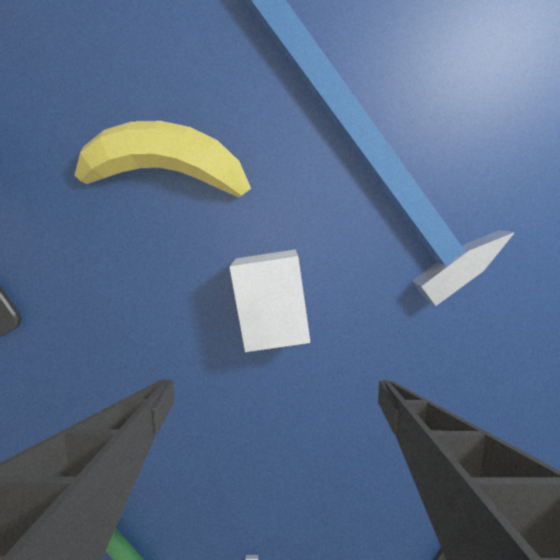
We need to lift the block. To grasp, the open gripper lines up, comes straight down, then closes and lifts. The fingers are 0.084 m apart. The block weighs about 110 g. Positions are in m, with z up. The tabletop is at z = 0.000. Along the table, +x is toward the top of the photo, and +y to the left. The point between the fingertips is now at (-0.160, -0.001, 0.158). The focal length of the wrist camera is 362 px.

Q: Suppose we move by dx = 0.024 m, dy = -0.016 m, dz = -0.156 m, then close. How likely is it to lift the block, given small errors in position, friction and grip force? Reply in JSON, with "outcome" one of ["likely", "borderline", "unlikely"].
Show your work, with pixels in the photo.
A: Open fingertips: (245, 267) and (347, 268)
Their height above the table: 0.002 m
Way in: a finger hits the block at (240, 269).
Answer: {"outcome": "unlikely"}

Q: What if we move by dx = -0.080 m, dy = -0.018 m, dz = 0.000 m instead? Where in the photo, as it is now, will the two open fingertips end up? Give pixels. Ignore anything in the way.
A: (223, 549) and (407, 550)

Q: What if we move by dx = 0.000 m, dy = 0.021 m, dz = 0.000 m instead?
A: (123, 390) and (327, 391)
